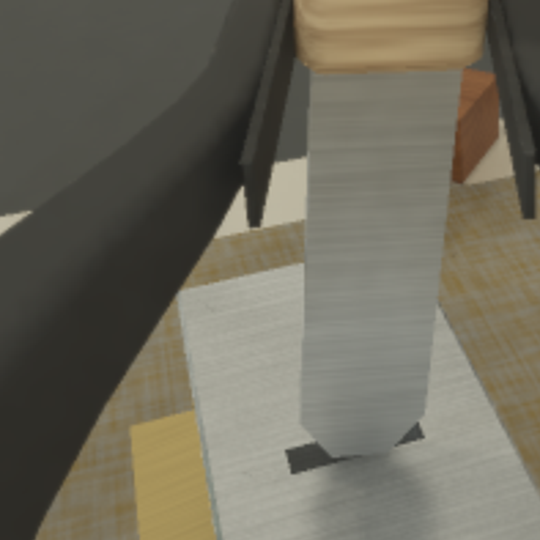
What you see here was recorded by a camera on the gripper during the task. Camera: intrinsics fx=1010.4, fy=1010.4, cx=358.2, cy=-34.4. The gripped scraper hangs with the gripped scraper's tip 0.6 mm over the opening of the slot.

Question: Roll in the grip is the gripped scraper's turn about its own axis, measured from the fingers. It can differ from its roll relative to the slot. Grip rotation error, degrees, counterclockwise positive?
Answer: +9.7°
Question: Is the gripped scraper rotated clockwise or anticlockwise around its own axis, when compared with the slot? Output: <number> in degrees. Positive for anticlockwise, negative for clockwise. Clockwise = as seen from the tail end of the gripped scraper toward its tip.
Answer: -7.5
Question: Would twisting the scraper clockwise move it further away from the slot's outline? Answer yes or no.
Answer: Yes
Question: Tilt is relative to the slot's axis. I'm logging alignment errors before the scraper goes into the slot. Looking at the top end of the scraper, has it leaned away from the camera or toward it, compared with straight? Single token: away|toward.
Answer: toward
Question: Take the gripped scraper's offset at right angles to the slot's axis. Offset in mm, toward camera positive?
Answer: 2 mm
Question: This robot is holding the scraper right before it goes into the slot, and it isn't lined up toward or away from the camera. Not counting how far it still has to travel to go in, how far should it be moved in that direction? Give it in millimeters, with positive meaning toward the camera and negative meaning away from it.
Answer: -2 mm
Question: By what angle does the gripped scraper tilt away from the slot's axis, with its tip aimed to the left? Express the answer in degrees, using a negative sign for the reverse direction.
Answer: 6.0
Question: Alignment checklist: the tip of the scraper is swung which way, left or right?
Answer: left
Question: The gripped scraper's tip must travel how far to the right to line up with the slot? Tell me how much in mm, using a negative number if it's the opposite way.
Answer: -1
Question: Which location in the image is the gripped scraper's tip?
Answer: [359, 452]
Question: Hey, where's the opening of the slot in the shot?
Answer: [355, 444]
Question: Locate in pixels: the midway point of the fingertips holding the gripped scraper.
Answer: [390, 10]
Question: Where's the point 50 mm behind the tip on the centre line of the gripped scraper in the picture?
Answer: [379, 174]
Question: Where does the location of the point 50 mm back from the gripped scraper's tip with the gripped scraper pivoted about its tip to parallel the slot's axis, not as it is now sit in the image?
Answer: [335, 156]
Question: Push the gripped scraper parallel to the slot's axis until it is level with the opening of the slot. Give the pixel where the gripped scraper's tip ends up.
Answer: [359, 455]
